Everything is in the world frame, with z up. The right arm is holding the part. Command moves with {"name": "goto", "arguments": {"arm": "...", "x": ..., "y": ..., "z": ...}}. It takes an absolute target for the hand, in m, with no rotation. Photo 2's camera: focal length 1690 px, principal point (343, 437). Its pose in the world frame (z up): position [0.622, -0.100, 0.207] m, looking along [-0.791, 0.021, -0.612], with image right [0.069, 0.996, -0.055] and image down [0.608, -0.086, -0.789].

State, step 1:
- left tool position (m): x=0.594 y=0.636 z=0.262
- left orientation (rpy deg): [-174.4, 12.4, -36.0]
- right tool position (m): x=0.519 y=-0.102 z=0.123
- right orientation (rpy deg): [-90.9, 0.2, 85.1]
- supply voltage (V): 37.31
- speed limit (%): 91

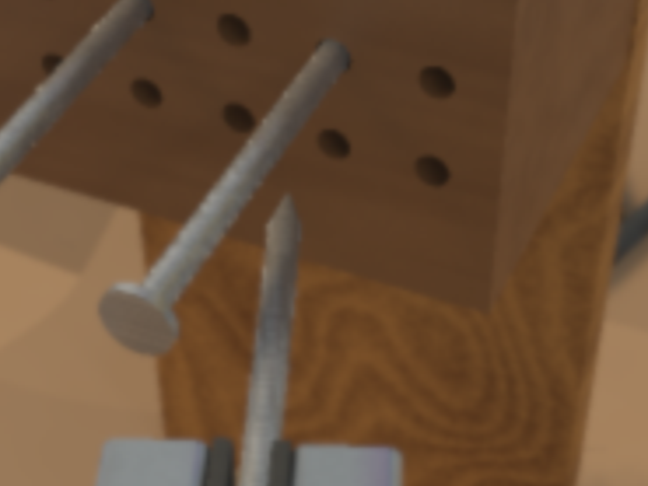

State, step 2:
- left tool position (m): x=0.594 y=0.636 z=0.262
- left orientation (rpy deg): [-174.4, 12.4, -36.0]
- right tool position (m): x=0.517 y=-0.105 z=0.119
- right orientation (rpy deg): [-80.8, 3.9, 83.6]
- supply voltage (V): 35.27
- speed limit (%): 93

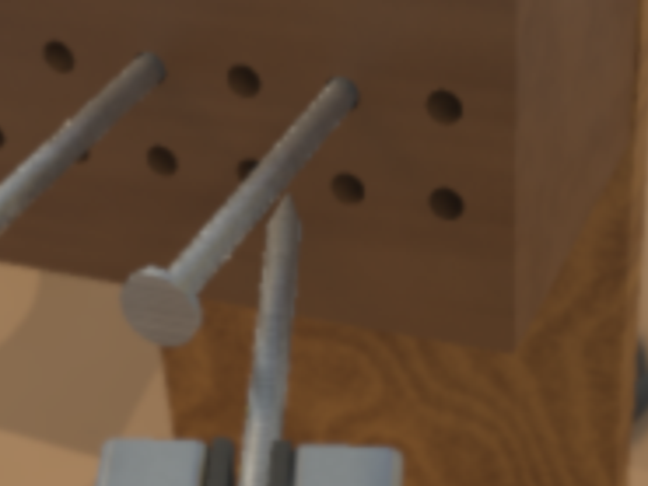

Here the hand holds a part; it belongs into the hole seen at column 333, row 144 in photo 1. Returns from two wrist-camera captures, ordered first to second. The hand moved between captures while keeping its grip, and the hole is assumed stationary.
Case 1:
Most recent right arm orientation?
[-80.8, 3.9, 83.6]
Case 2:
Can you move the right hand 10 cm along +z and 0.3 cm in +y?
{"name": "goto", "arguments": {"arm": "right", "x": 0.517, "y": -0.102, "z": 0.219}}
